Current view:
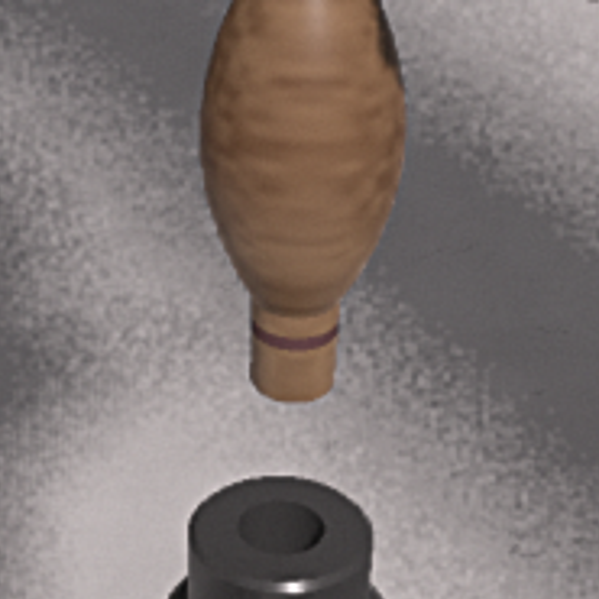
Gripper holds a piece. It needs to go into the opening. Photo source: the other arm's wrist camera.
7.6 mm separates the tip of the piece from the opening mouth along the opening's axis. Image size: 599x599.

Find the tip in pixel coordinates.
(292, 380)

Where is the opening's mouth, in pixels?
(281, 527)

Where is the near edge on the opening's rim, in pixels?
(280, 555)

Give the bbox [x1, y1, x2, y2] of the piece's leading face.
[249, 356, 335, 404]

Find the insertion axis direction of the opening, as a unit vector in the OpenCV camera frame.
[-0.04, 0.71, 0.70]

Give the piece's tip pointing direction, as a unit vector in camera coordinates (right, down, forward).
[-0.04, 0.71, 0.70]

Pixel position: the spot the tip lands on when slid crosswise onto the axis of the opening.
(285, 413)

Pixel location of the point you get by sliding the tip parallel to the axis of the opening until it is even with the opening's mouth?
(287, 493)

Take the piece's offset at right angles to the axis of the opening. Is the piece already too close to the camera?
No

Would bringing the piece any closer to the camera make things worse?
No

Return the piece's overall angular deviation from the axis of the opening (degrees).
0.1°
